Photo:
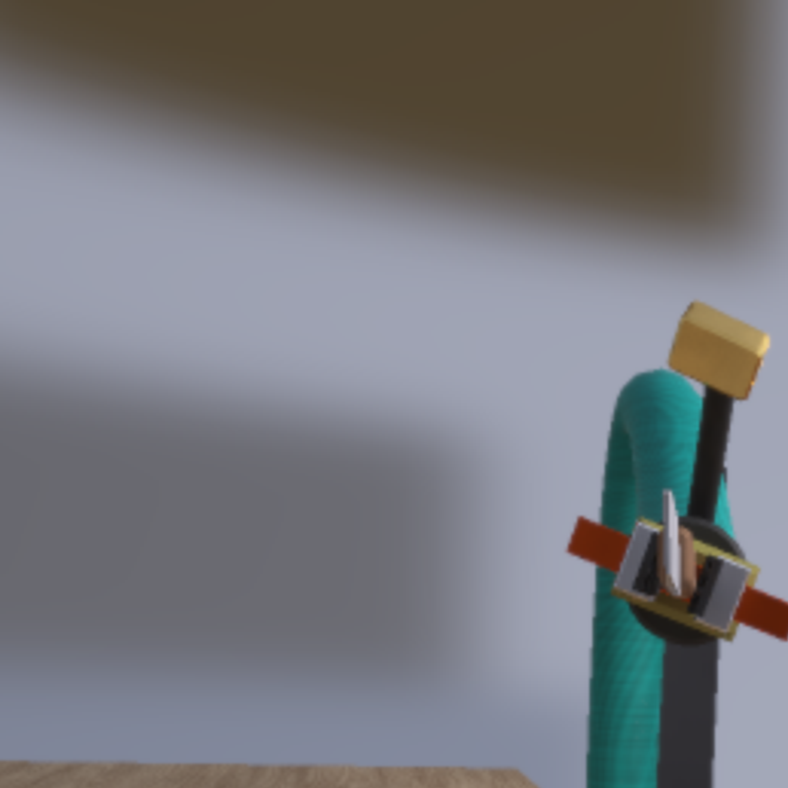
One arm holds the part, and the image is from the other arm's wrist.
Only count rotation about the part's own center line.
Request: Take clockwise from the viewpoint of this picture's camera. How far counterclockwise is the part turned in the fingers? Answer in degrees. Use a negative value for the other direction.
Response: 22
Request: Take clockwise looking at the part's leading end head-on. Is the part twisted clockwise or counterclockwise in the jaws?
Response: counterclockwise
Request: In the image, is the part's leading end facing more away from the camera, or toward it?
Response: toward
